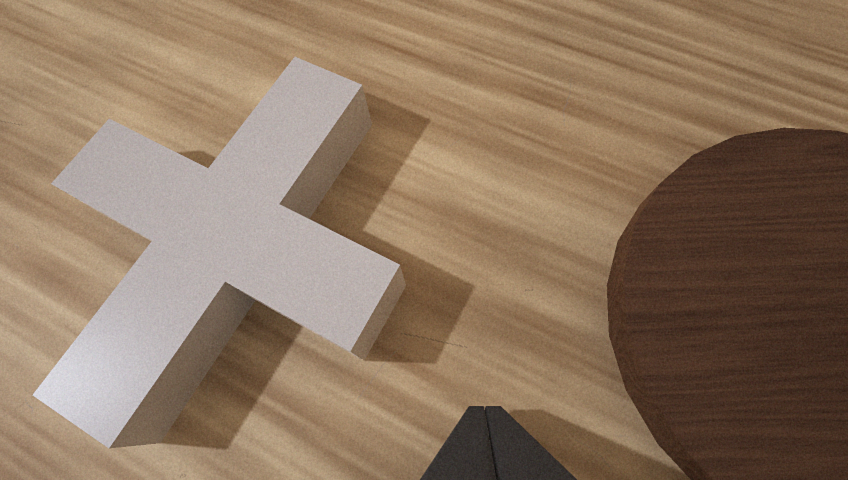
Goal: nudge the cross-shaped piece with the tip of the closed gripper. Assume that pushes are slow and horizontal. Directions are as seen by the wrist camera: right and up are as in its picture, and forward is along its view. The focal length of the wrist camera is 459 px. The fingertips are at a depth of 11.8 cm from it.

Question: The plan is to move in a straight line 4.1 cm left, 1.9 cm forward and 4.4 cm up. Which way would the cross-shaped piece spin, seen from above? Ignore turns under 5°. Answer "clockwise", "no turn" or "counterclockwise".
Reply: counterclockwise

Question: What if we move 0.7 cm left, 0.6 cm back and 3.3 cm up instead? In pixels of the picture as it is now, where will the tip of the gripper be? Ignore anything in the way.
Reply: [457, 309]

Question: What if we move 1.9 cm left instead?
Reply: [408, 433]
